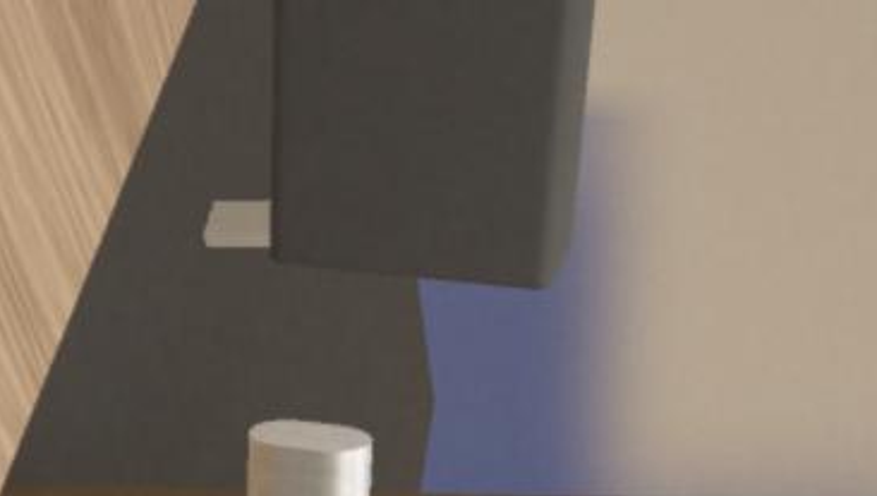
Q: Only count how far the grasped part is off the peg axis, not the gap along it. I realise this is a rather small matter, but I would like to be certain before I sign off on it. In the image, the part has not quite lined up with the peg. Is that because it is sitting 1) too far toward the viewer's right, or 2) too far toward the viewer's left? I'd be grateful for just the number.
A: 1
